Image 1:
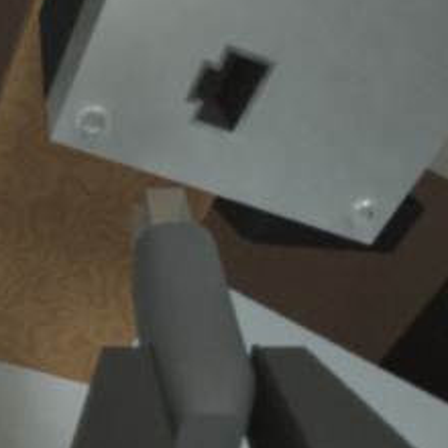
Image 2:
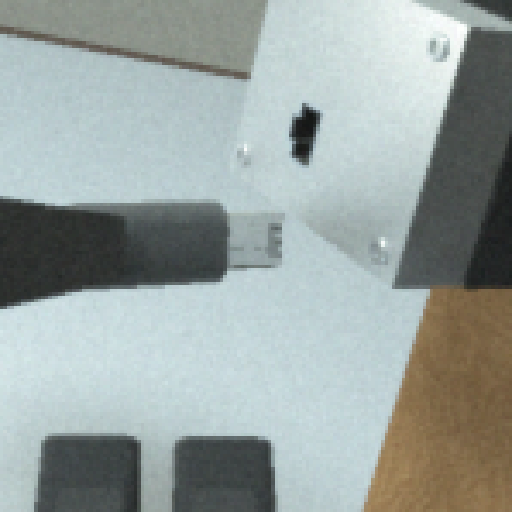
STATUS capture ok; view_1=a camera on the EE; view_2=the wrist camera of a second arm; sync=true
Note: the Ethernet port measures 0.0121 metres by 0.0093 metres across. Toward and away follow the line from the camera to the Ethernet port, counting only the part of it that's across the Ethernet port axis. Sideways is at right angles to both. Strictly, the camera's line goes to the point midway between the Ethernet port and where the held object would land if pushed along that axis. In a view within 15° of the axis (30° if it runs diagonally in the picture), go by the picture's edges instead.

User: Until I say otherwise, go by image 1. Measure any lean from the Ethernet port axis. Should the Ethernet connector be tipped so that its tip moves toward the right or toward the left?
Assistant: Its tip should move toward the left.
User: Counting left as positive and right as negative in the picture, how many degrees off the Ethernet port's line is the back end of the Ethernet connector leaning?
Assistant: 3°
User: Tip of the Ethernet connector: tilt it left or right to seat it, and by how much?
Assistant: Left by 3°
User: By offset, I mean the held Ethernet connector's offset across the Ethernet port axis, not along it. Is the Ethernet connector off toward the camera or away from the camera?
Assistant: away from the camera
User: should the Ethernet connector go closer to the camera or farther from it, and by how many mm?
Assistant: closer to the camera, 16 mm
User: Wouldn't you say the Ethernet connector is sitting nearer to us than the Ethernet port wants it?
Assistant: No
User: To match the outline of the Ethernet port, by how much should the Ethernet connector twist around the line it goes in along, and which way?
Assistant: Clockwise, 19°.
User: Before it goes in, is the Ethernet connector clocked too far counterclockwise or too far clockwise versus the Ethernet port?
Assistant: counterclockwise
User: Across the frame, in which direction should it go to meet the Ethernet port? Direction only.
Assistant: right
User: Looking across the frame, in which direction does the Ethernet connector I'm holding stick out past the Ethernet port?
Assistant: To the left.
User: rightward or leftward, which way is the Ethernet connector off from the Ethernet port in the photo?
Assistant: leftward
